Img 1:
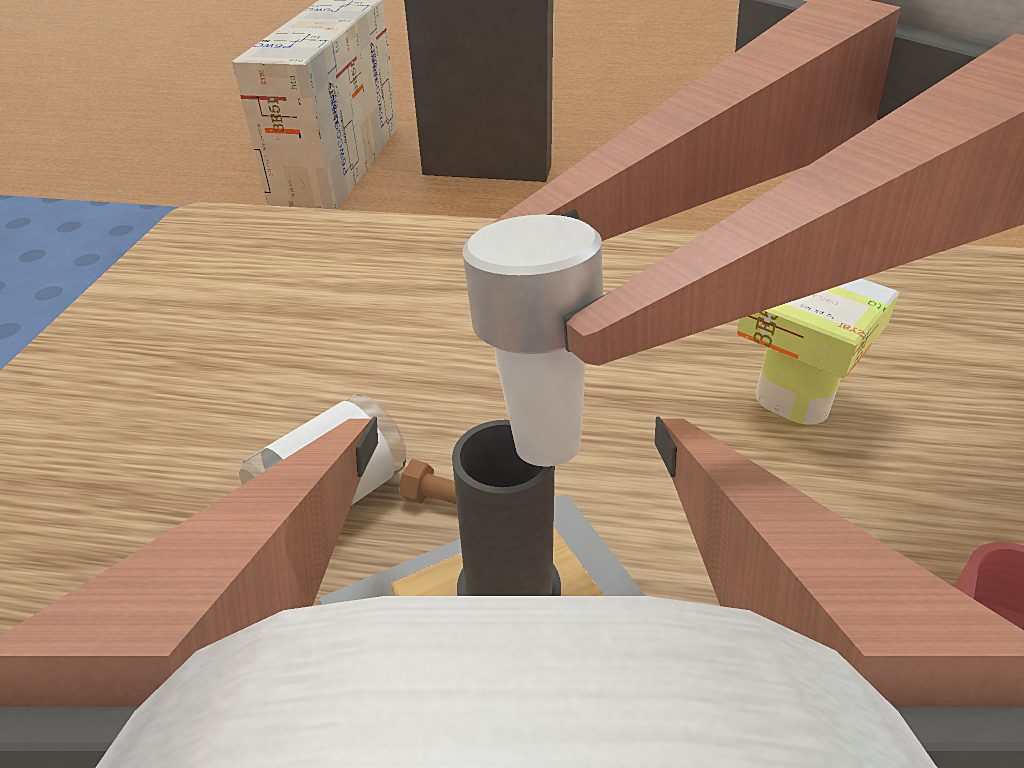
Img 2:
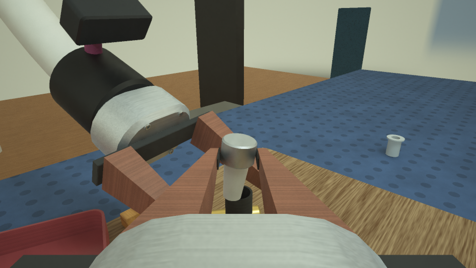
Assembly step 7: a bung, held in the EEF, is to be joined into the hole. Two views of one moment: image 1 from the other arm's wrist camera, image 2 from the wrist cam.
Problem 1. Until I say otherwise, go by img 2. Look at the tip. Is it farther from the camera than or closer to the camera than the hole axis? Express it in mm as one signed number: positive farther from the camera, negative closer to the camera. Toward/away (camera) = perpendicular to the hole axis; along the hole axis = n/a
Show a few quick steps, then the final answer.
Img 2: tip at [231, 195], hole at [238, 192]
Img 1: tip at [548, 445], hole at [503, 454]
Let g be the gap along the axis, d the offset away from img 2's camera, and s the offset to the right in img 2
s ≈ -4.8 mm
In img 2 it looks -2.3 mm out along the axis: 0.83 g + 0.56 d + 0.01 s = -2.3
In img 1 it looks 1.4 mm out along the axis: 0.7 g - 0.38 d + 0.6 s = 1.4
Solving: g = 2.2 mm, d = -7.3 mm
Answer: -7.3
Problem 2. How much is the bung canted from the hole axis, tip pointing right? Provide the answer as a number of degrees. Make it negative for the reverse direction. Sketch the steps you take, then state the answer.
Tip at [231, 195]
30 mm back along its center line: [237, 156]
If it were straight, that would be at [231, 156]
The difference has a component of 6.1 px right
At about 1.54 px/mm, that's 6.1 / 1.54 = 4.0 mm
Its rear end leans asin(4.0 / 30) = 8° that way, so its tip points left
Answer: -8
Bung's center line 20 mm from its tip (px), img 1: [540, 356]
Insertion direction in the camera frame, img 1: [0.02, 0.77, 0.64]
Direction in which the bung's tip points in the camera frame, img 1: [0.09, 0.83, 0.55]
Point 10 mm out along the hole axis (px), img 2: [238, 180]
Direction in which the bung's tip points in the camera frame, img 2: [-0.13, 0.92, 0.38]
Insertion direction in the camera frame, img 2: [0.00, 0.93, 0.38]
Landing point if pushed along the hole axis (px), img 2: [232, 198]
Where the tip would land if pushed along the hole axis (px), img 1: [548, 453]
